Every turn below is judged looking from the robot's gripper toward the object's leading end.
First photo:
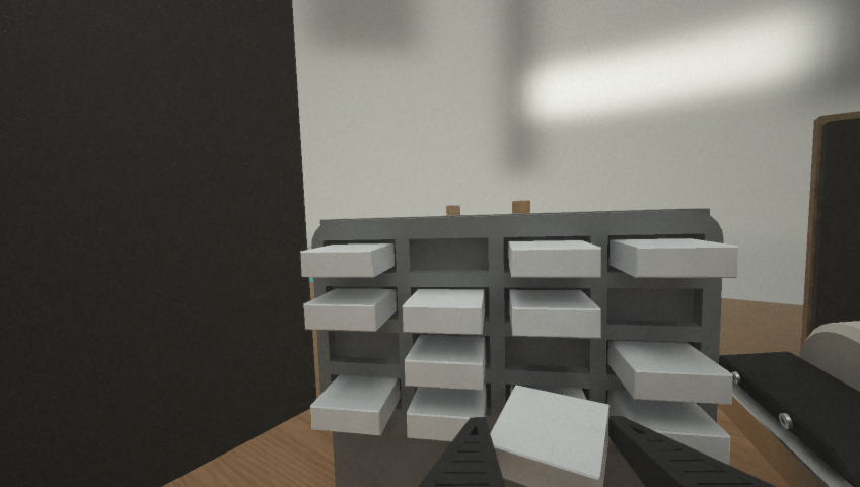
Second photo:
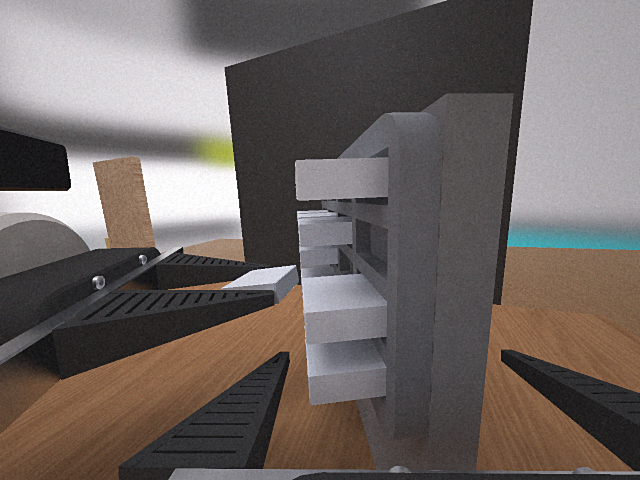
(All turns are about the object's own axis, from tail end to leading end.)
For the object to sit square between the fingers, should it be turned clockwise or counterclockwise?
clockwise
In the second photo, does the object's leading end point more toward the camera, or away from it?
toward
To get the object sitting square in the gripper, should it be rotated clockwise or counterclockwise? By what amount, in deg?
clockwise, 5 degrees
